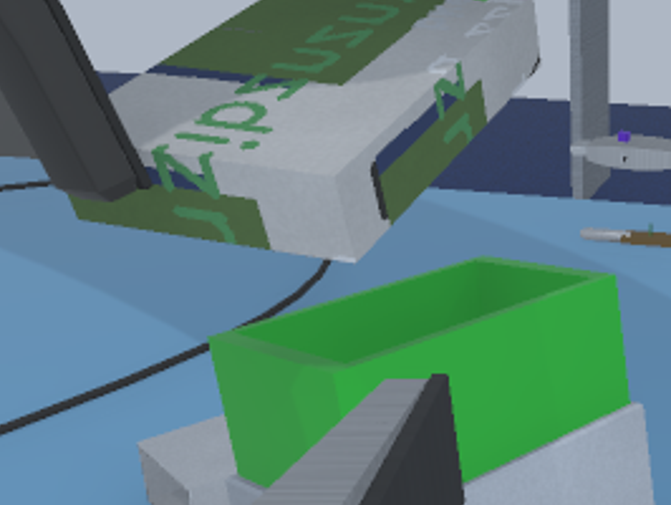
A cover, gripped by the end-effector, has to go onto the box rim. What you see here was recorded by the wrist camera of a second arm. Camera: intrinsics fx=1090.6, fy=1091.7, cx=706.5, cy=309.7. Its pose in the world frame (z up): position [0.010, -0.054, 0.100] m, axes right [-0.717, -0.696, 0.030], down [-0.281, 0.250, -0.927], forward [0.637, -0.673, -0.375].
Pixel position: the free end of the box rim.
x=420, y=304
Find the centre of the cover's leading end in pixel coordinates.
x=335, y=135
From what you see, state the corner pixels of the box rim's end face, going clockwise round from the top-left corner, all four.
x=207, y=336, x=482, y=255, x=615, y=274, x=332, y=373
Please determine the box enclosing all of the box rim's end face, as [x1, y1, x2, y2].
[207, 255, 615, 373]
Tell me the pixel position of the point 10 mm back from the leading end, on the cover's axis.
x=319, y=70
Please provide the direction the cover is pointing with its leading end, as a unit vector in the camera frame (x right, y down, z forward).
[0.01, 0.80, 0.60]
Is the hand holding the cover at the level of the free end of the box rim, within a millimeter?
No
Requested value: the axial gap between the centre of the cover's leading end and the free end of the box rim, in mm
28 mm
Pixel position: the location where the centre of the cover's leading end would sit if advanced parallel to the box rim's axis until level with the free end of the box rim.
x=369, y=320
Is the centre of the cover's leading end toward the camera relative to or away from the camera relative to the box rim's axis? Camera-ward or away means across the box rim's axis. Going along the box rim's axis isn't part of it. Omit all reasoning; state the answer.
Toward
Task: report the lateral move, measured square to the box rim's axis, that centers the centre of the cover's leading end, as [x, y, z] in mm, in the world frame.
[0.6, -9.2, 0.0]
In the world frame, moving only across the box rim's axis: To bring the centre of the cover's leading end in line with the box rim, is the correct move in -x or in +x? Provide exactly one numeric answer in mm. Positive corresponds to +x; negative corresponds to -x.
1
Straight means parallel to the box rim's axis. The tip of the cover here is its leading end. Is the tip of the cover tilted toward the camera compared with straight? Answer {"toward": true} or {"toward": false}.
{"toward": false}
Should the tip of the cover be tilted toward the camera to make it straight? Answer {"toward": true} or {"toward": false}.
{"toward": true}
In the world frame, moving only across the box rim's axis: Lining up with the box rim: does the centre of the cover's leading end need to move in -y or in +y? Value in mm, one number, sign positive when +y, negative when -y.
-9
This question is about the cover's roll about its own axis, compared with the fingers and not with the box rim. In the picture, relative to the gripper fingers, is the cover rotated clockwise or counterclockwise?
It's rotated counterclockwise.
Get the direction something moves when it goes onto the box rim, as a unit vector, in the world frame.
[-0.15, -0.01, -0.99]
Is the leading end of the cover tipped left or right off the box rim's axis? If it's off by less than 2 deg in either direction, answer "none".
Right
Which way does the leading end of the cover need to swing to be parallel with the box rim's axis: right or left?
Left
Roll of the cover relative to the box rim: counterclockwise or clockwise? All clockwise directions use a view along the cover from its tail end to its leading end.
Counterclockwise
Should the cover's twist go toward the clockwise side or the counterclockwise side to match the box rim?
clockwise
